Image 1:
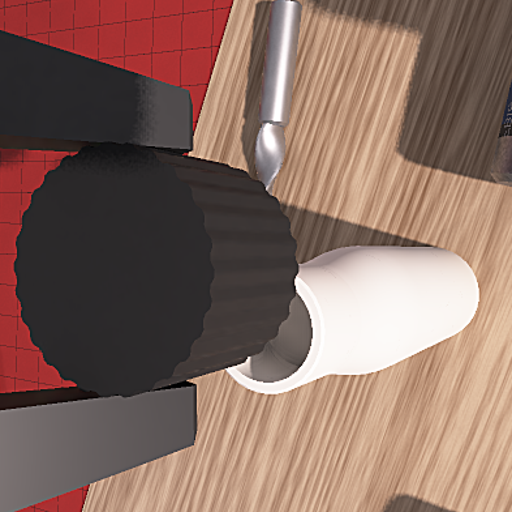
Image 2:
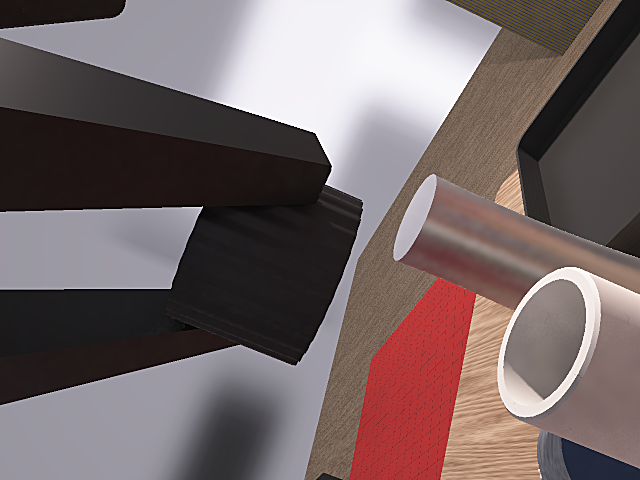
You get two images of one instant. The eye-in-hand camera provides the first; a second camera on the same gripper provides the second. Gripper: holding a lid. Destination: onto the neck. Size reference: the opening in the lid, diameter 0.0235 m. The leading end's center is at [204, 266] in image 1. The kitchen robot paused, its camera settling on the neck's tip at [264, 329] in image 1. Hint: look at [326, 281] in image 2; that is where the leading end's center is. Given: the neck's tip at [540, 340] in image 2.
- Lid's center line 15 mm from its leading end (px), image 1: [135, 268]
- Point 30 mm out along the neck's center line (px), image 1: [164, 351]
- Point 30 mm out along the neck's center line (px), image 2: [344, 258]
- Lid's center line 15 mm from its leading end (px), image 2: [237, 244]
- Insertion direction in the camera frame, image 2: [0.92, 0.39, 0.10]
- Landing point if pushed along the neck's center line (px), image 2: [492, 350]
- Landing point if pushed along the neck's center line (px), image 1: [296, 262]
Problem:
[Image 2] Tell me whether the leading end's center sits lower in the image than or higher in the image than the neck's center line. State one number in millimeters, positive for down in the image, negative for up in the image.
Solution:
4.1
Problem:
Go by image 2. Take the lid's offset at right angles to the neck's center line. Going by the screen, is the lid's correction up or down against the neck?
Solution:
The correction is up on the screen.
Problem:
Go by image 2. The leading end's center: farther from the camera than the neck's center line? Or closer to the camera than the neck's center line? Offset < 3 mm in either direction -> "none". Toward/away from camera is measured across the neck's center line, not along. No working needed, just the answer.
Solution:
Farther
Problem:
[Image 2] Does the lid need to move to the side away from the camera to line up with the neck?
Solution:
No
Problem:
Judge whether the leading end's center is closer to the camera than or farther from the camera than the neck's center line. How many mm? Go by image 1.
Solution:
7.9 mm closer
